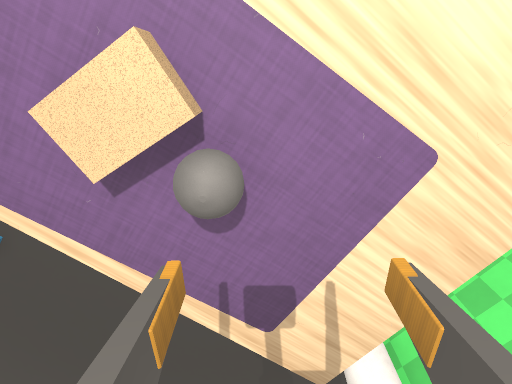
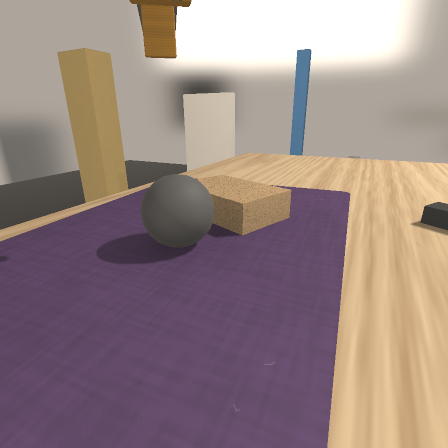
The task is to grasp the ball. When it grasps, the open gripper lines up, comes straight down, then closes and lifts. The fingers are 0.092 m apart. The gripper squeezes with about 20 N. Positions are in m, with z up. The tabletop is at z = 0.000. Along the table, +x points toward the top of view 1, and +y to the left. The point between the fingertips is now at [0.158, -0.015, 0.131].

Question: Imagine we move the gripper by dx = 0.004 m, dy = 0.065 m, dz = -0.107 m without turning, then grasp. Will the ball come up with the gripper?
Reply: Yes
